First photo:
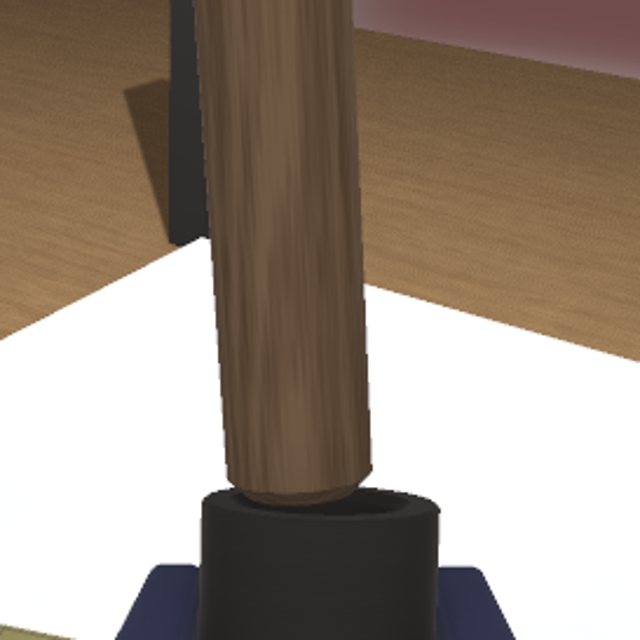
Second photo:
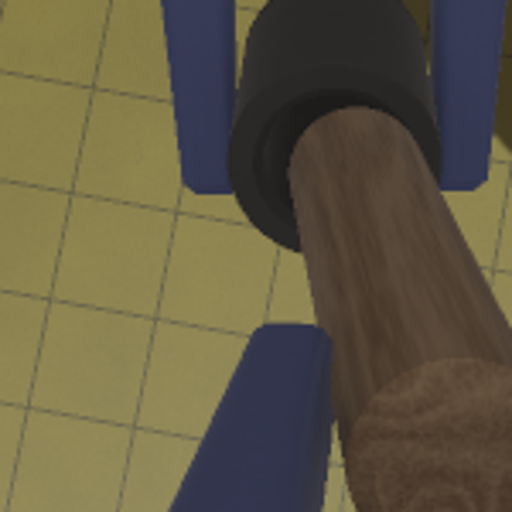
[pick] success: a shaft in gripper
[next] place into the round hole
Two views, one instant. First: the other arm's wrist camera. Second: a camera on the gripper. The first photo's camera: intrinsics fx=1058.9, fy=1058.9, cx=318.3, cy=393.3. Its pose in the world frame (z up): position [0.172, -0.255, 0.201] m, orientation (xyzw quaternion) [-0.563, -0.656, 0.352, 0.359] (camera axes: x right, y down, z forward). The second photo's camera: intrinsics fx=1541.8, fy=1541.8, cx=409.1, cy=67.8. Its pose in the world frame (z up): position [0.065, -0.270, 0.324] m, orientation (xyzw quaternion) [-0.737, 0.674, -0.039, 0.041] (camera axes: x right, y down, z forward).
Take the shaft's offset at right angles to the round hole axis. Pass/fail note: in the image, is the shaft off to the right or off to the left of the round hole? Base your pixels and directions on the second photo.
Off to the right
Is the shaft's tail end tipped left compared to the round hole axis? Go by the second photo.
No
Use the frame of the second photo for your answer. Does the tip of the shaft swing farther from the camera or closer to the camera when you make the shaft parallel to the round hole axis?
Closer
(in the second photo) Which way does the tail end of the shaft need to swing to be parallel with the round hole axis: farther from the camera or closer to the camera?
Farther
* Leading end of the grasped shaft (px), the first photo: (300, 489)
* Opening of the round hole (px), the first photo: (321, 500)
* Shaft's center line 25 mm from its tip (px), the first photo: (288, 268)
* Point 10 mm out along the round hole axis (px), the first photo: (323, 412)
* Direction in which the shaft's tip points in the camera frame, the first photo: [0.05, 0.98, 0.19]
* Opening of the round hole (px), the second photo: (335, 164)
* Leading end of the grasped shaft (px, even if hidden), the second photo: (354, 167)
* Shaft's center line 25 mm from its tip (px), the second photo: (376, 231)
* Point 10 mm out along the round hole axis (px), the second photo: (335, 198)
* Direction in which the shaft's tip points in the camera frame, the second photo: [-0.13, -0.21, 0.97]
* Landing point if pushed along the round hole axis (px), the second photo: (354, 164)
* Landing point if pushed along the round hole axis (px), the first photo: (300, 499)
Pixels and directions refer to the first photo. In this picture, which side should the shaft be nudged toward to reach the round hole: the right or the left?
It should be nudged toward the right.
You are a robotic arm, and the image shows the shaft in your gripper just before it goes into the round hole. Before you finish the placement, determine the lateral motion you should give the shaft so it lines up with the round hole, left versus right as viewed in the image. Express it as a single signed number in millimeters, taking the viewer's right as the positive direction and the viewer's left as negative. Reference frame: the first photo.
+2.4 mm
